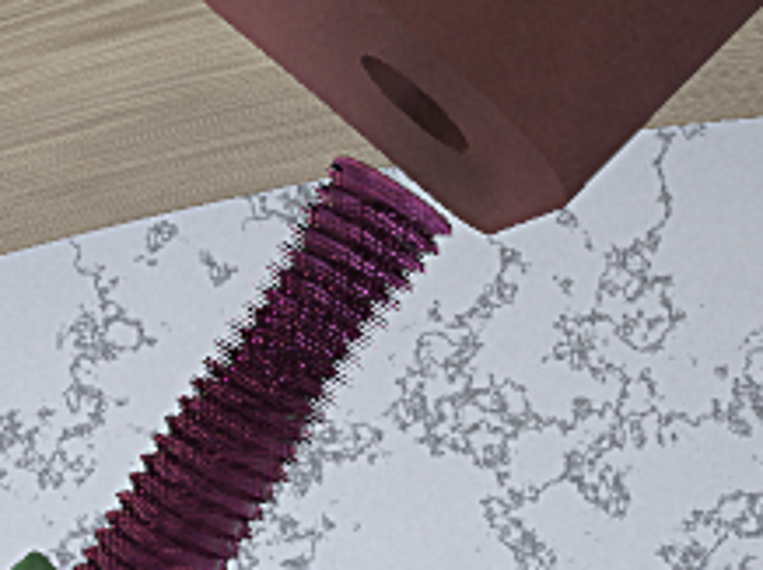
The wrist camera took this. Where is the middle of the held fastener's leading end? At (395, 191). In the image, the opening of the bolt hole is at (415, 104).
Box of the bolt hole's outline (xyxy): [360, 55, 469, 153]
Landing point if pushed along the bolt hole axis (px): (453, 131)

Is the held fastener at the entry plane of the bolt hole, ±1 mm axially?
No

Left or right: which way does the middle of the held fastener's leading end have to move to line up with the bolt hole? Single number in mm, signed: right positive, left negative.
-5.2

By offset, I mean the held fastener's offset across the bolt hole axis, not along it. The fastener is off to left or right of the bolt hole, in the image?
Right

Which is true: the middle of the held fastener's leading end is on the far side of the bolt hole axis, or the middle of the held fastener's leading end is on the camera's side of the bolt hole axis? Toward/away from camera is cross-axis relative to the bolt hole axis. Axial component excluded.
Camera's side

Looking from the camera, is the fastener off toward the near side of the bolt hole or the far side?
Near side
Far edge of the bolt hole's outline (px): (406, 115)
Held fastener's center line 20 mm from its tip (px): (297, 339)
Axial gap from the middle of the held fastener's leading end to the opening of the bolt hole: 9.6 mm

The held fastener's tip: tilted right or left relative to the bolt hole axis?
Left
